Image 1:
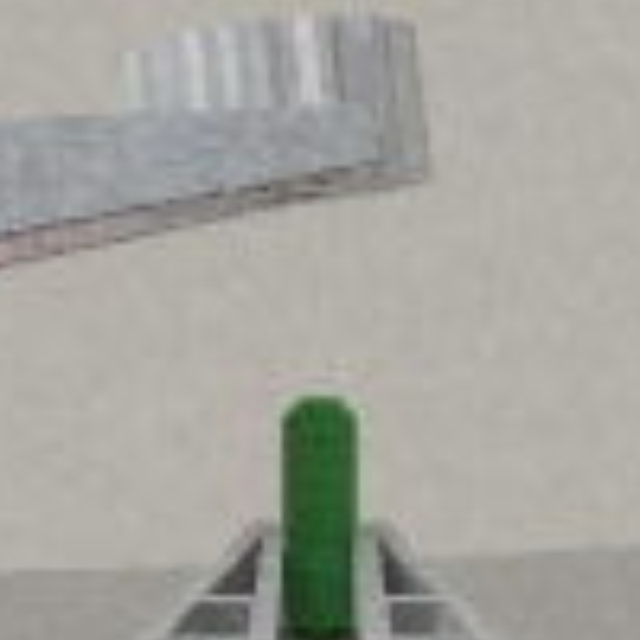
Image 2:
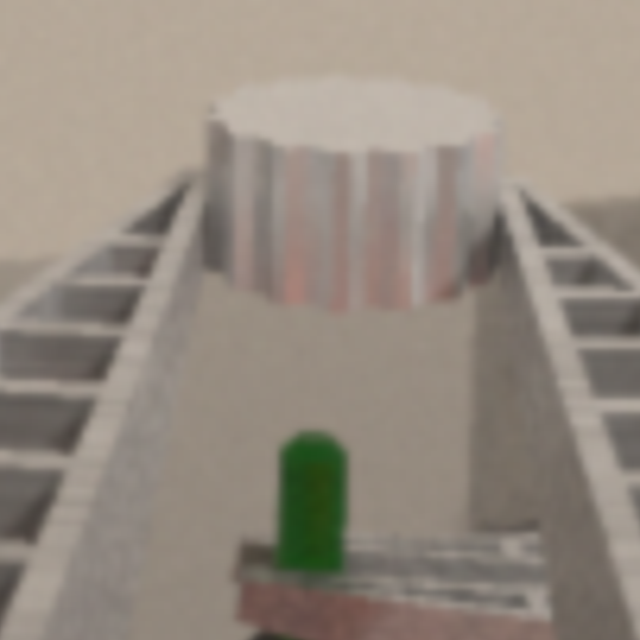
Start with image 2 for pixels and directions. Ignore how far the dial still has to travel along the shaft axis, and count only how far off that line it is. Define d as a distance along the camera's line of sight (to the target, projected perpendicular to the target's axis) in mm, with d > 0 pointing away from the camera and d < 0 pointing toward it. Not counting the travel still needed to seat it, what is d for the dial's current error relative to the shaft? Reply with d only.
-2.9
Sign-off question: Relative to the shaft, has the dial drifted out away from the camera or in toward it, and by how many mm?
In toward the camera, 2.9 mm
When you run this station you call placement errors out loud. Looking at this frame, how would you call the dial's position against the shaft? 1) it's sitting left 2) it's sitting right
2
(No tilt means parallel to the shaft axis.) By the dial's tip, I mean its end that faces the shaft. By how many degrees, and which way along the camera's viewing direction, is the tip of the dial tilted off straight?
7° away from the camera
